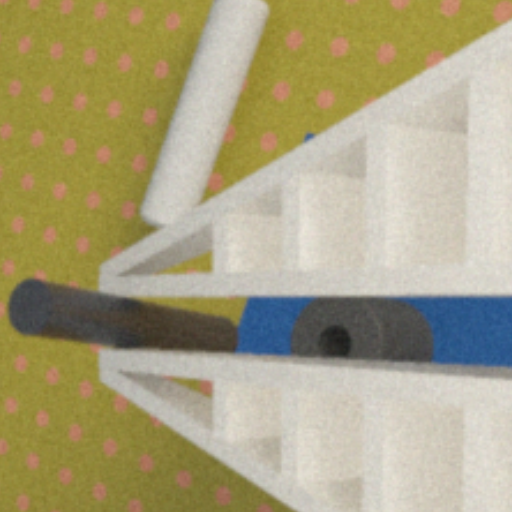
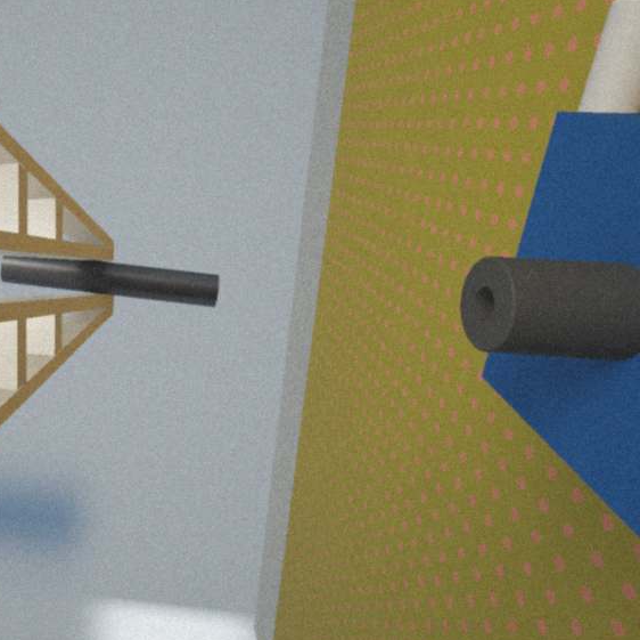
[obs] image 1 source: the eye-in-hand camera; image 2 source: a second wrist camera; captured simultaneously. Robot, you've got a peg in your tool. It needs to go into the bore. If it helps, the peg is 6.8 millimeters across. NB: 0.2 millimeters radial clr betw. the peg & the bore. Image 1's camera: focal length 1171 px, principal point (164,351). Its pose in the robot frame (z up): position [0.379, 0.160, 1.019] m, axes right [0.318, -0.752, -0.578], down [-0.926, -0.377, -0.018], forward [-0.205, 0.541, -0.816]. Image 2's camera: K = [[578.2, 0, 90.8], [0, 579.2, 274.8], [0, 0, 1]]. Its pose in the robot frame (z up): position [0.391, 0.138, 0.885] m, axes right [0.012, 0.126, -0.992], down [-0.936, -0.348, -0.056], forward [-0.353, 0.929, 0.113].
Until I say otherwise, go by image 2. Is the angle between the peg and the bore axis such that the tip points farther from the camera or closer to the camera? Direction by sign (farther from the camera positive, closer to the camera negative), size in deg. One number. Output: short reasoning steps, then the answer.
Tip at (216,291)
30 mm back along its center line: (69,273)
If it were straight, that would be at (69,282)
The difference has a component of 0.7 px closer to the camera
At about 0.72 px/mm, that's 0.7 / 0.72 = 1.0 mm
Its tail end leans asin(1.0 / 30) = 2° that way, so its tip points farther from the camera
Answer: 2
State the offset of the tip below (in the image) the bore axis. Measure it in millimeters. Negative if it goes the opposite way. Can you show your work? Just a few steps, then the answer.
Tip at (216,291), bore at (484,304)
Gap along the axis ≈ 55.7 mm
Pushed straight in, it lands at (511,308)
Its miss has a component of 2.7 px down in the image
Scale that way ≈ 5.02 px/mm
Offset = 2.7 / 5.02 = 0.5 mm
Answer: 0.5
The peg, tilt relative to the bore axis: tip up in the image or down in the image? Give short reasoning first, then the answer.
Tip at (216,291)
30 mm back along its center line: (69,273)
If it were straight, that would be at (69,282)
The difference has a component of 8.8 px up in the image
At about 4.83 px/mm, that's 8.8 / 4.83 = 1.8 mm
Its tail end leans asin(1.8 / 30) = 3° that way, so its tip points down in the image
Answer: down
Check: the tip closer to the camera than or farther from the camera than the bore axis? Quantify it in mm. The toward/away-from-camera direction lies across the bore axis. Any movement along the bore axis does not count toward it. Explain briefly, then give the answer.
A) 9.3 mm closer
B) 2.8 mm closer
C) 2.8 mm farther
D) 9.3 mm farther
Image 2: tip at (216,291), bore at (484,304)
Image 1: tip at (219,339), bore at (334,343)
Let g be the gap along the axis, d the offset away from image 2's camera, and s the offset downward in image 2
s ≈ 0.5 mm
In image 2 it looks 44.9 mm out along the axis: 0.88 g + 0.47 d = 44.9
In image 1 it looks 16.9 mm out along the axis: 0.45 g + 0.89 d - 0.03 s = 16.9
Solving: g = 56.0 mm, d = -9.3 mm
Answer: A
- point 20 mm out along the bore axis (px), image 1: (282,341)
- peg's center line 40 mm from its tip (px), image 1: (49,310)
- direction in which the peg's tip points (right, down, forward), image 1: [0.55, 0.08, 0.83]
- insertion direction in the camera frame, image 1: [0.58, 0.02, 0.82]
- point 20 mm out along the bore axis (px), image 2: (383,298)
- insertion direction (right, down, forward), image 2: [0.99, 0.06, -0.11]
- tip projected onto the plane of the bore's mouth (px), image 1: (379,347)
